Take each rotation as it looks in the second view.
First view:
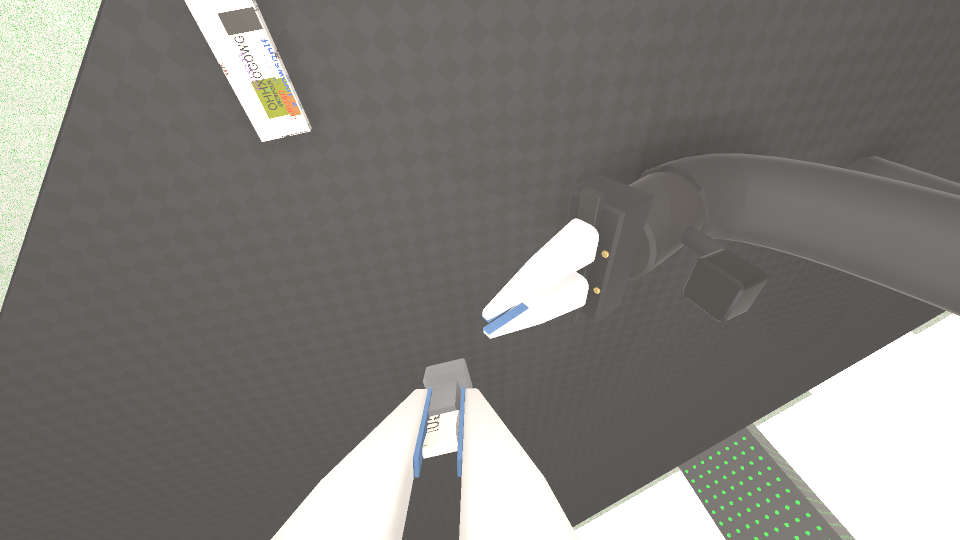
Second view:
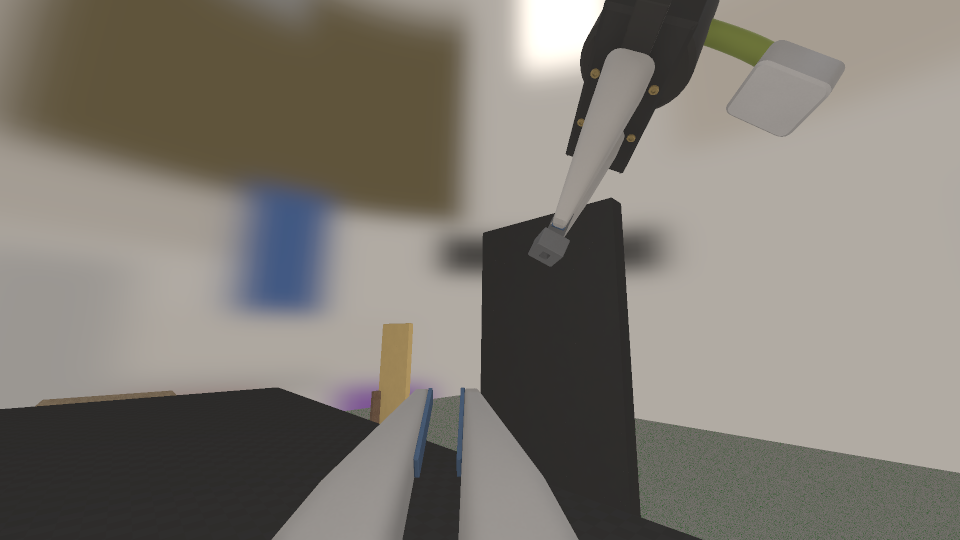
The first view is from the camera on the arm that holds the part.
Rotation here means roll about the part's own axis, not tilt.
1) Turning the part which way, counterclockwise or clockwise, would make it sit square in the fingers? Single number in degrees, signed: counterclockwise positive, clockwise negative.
+14
